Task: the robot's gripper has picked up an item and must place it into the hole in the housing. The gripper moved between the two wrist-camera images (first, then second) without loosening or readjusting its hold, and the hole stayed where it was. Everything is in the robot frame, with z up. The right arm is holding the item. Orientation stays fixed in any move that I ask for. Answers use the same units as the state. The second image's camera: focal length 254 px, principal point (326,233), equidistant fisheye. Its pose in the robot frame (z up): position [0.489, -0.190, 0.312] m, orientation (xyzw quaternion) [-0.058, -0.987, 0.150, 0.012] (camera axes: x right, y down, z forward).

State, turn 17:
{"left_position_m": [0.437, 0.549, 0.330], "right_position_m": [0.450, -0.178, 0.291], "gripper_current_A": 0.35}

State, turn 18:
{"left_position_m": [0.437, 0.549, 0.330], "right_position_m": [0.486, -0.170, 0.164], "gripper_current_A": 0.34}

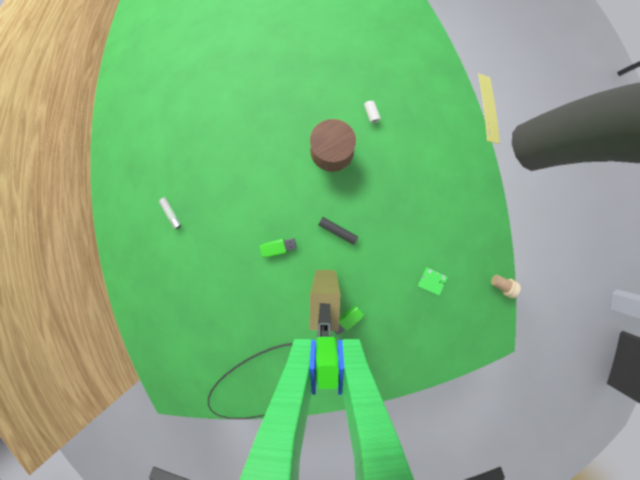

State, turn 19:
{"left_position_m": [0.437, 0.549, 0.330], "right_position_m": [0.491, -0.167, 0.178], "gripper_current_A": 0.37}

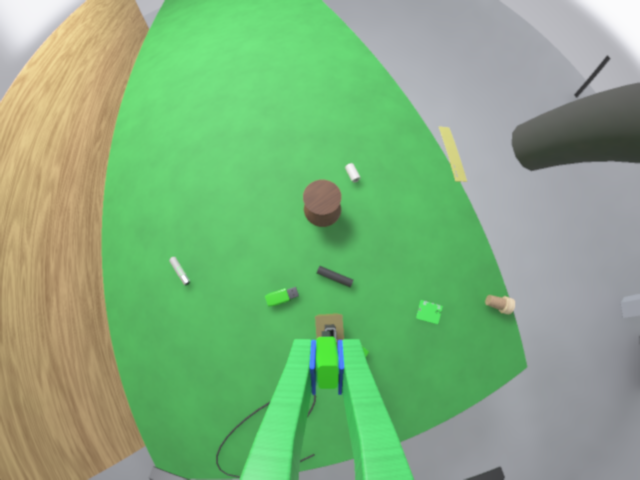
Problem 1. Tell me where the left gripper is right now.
[0.437, 0.549, 0.330]
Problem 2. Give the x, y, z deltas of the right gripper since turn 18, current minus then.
[0.005, 0.003, 0.014]
